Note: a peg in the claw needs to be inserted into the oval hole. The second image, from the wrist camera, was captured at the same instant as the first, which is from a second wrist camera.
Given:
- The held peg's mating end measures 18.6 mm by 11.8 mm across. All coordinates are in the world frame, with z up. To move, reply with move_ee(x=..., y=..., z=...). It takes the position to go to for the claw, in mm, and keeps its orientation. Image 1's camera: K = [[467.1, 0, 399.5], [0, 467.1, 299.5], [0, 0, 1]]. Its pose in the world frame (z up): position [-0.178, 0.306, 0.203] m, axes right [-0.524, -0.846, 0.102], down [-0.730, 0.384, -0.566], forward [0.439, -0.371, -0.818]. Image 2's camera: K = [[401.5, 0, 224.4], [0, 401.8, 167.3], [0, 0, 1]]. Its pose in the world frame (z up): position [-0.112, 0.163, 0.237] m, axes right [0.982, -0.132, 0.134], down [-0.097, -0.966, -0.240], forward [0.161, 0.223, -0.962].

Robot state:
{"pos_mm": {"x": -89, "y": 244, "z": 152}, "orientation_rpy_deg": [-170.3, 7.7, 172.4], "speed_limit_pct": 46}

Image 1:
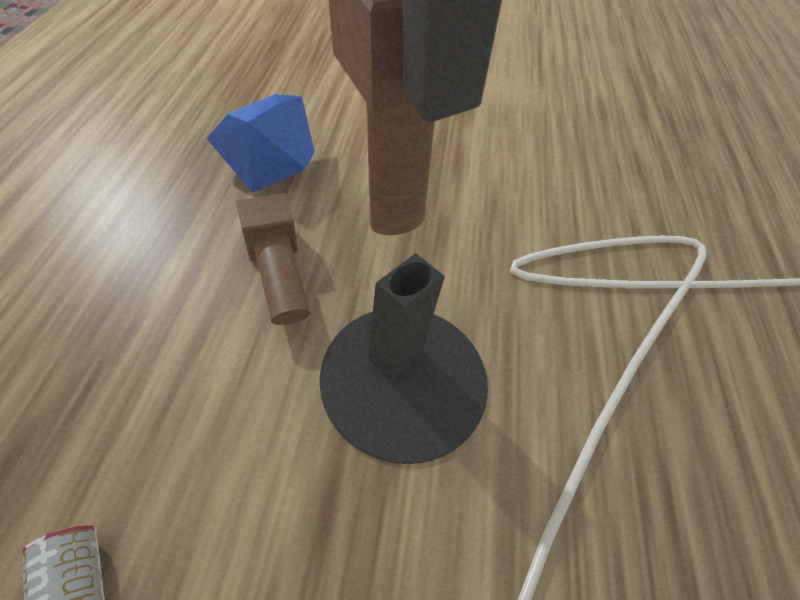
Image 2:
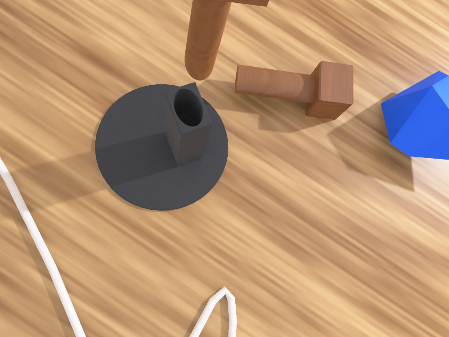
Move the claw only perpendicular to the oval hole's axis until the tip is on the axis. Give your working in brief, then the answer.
Now at {"x": -89, "y": 244, "z": 152}
Move by {"x": -4, "y": -7, "z": 0}
x: -89 - 4 = -93
y: 244 - 7 = 237
z: 152 + 0 = 152
=> move_ee(x=-93, y=237, z=152)

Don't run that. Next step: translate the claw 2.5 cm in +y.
move_ee(x=-89, y=269, z=152)

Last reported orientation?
[-170.3, 7.7, 172.4]
